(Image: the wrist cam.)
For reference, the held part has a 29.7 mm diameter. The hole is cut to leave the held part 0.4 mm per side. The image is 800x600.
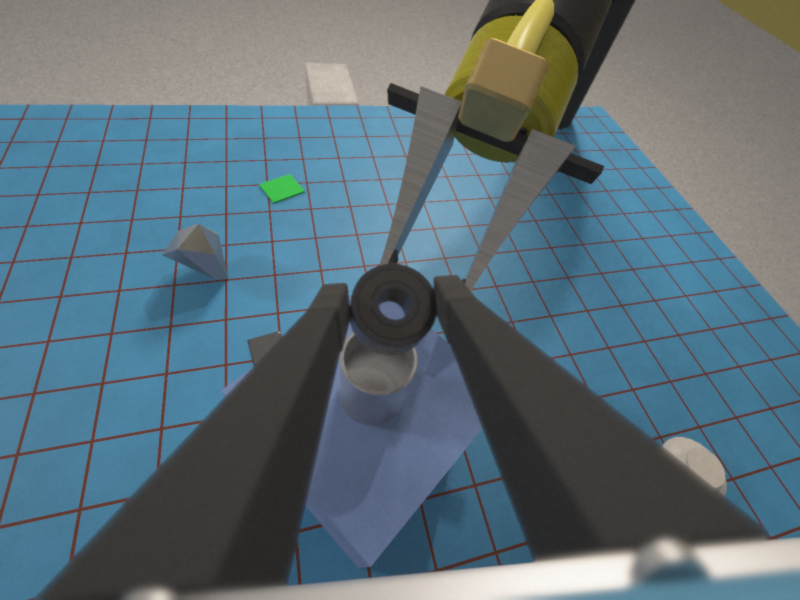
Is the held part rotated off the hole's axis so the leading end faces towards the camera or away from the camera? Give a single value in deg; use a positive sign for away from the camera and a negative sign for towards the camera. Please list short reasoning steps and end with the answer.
If it were straight, the held part would be seen about 32° from end-on
It's seen about 18° from end-on
Its back end leans 32 - 18 = 14° towards the camera, so its leading end points away from the camera
=> 14
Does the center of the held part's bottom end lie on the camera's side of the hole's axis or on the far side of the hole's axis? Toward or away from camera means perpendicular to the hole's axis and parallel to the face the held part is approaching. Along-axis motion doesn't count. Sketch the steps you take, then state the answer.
Leading end at x=389, y=315, hole at x=379, y=357
Gap along the axis ≈ 29.4 mm
Pushed straight in, it lands at x=382, y=351
Its miss has a component of 5.8 px away from the camera
Scale that way ≈ 2.09 px/mm
Offset = 5.8 / 2.09 = 2.8 mm
=> far side
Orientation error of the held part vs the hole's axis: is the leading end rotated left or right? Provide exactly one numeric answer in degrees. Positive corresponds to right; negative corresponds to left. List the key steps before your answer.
Leading end at x=389, y=315
10 mm back along its center line: x=393, y=307
If it were straight, that would be at x=392, y=301
The difference has a component of 1.8 px right
At about 2.85 px/mm, that's 1.8 / 2.85 = 0.6 mm
Its back end leans asin(0.6 / 10) = 3° that way, so its leading end points left
=> -3
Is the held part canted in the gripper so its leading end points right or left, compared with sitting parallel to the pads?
left
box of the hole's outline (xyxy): [343, 326, 414, 390]
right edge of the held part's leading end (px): x=427, y=324
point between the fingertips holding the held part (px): x=391, y=297
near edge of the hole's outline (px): x=372, y=390
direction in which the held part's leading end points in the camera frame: [-0.16, 0.33, 0.93]
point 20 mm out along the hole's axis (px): x=384, y=334
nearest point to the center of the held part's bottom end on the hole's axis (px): x=386, y=321
